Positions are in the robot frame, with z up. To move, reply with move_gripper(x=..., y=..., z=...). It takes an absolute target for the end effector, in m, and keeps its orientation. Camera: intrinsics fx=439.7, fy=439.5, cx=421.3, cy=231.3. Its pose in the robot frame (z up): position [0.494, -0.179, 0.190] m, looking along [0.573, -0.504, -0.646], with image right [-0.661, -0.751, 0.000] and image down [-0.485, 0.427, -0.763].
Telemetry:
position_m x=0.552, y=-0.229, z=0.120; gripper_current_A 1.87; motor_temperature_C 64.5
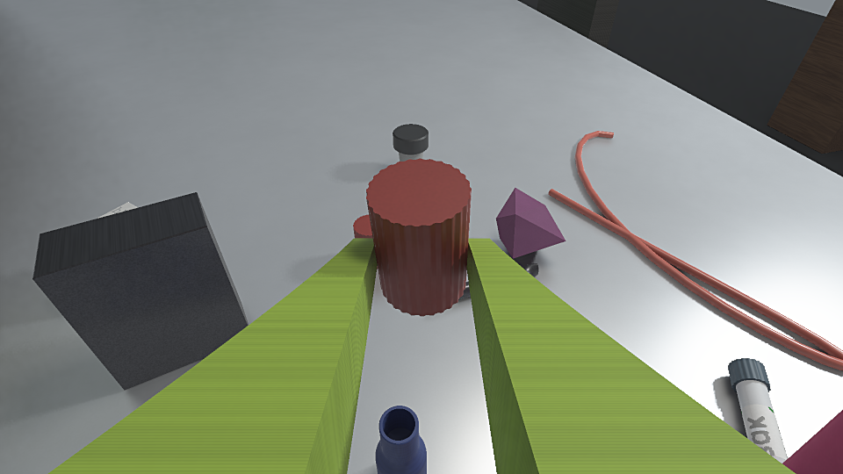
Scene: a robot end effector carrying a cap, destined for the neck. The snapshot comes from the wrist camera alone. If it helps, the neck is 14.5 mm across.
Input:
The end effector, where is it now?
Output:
x=0.552, y=-0.229, z=0.120
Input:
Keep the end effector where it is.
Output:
move_gripper(x=0.552, y=-0.229, z=0.120)
